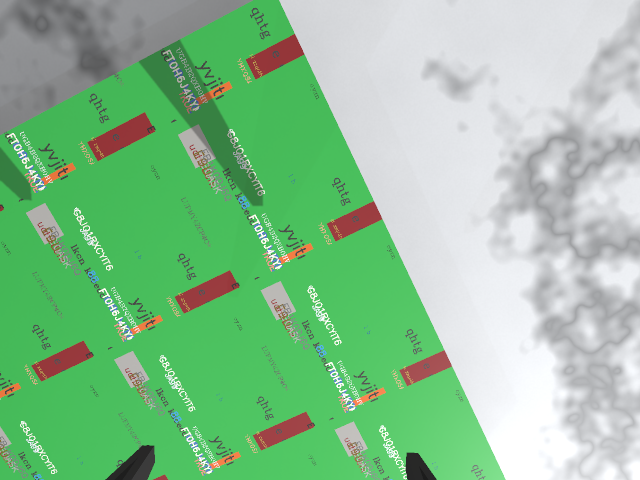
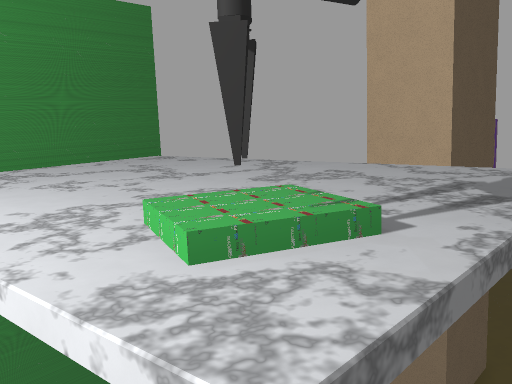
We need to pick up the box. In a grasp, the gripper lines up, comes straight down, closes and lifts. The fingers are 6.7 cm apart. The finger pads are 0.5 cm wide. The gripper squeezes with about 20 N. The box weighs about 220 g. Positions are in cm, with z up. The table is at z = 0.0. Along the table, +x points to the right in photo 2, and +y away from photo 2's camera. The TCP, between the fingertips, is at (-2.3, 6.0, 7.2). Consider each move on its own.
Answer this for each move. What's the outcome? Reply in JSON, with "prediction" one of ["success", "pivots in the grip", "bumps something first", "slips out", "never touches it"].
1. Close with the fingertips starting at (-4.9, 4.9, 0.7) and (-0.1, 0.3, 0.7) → {"prediction": "bumps something first"}
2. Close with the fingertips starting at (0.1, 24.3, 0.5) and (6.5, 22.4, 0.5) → {"prediction": "never touches it"}
